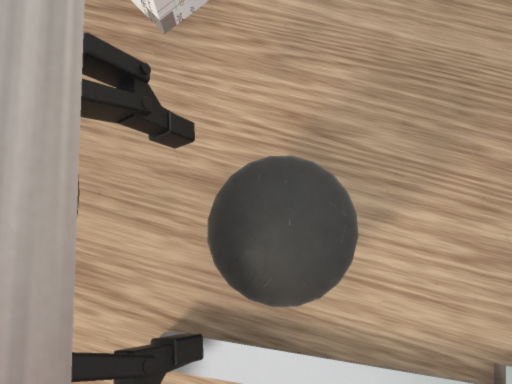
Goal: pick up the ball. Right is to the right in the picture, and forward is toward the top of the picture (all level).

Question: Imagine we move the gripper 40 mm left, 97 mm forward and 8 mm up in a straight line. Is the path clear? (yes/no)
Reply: yes
